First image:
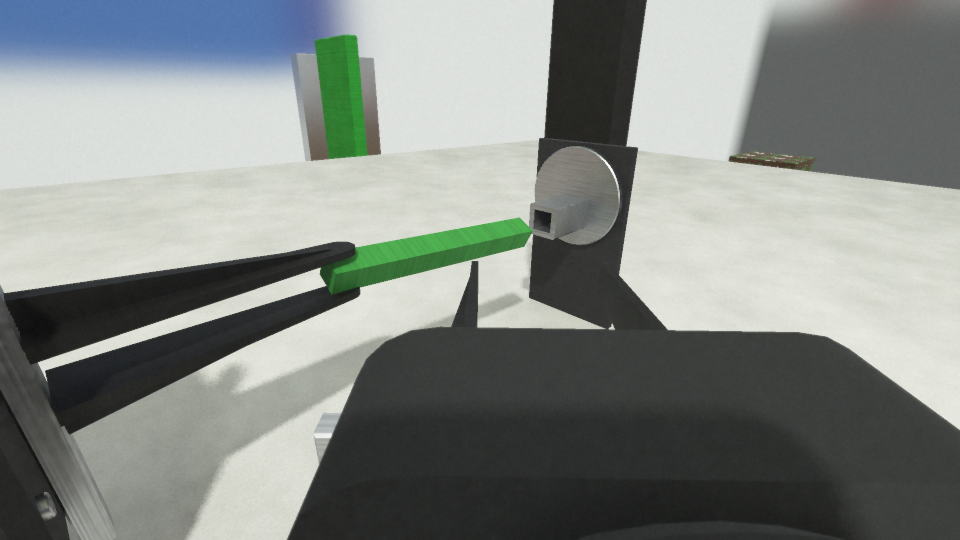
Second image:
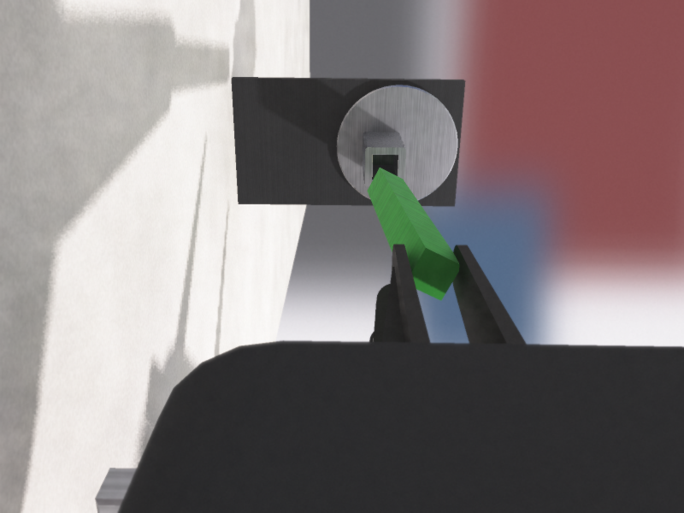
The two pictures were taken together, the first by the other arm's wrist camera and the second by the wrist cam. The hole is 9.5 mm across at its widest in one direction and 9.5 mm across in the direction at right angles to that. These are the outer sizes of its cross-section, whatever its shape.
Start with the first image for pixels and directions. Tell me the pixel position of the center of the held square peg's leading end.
[522, 232]
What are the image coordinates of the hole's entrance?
[542, 221]
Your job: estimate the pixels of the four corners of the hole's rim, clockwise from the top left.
[534, 209], [551, 213], [549, 233], [533, 228]
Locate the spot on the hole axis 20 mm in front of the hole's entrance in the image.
[514, 230]
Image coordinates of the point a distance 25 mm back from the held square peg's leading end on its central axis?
[479, 241]
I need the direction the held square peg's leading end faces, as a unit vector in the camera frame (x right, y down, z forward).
[0.74, -0.20, 0.64]
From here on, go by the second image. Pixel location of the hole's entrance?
[385, 167]
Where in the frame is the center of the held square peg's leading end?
[385, 184]
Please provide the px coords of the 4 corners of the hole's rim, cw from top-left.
[372, 154], [398, 155], [397, 179], [372, 179]
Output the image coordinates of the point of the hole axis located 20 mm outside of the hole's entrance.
[388, 182]
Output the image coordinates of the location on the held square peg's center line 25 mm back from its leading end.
[394, 202]
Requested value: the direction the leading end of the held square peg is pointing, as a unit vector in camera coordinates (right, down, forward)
[-0.06, -0.33, 0.94]
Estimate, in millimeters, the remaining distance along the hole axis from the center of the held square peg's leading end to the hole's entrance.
17.0 mm
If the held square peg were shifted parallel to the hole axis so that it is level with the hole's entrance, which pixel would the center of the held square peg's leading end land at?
[382, 171]
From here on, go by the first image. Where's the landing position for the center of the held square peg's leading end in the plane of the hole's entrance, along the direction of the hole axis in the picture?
[544, 224]
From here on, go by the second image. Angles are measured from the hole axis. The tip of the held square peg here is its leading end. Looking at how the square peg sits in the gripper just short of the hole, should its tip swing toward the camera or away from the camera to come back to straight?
Its tip should swing 3° toward the camera.
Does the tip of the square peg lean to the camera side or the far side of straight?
It leans to the far side, by 3°.
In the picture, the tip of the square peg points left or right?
left
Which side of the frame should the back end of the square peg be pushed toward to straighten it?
Left
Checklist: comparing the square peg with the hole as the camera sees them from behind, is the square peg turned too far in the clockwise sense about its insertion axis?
Yes
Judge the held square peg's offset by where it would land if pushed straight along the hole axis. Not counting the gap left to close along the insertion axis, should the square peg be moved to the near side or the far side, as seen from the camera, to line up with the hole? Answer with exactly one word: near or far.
near
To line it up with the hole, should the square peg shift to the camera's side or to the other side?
the camera's side
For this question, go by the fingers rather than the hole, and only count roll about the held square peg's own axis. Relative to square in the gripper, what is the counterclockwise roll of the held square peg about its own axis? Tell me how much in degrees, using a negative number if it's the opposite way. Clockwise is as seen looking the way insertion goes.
-26
